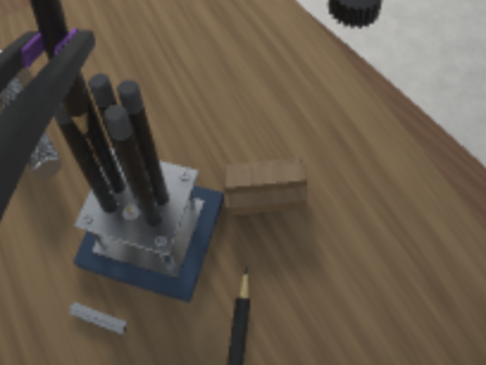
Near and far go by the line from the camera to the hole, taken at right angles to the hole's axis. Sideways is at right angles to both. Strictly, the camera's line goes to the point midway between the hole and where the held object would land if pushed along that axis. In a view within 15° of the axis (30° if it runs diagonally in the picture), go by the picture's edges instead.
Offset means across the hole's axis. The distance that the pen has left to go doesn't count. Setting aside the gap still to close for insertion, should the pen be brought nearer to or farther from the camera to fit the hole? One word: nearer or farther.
farther
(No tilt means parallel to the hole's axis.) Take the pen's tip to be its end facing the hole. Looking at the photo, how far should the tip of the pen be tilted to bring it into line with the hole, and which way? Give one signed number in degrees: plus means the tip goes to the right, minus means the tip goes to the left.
3°
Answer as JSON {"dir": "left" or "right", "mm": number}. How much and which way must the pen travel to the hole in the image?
{"dir": "right", "mm": 4.1}
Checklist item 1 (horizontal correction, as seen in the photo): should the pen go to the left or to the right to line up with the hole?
Right
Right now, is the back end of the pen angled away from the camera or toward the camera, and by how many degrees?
Toward the camera, 2 degrees
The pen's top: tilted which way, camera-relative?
Toward the camera.
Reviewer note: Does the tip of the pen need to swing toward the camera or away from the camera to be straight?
The tip needs to swing 2° toward the camera.
